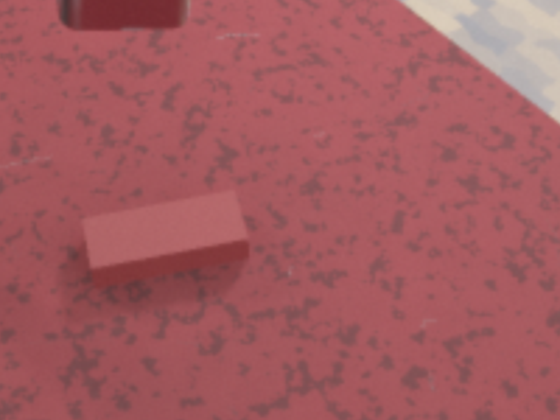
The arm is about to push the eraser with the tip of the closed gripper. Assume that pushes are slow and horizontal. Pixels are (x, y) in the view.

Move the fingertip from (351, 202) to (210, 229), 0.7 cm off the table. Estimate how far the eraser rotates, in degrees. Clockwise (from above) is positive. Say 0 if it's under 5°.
0
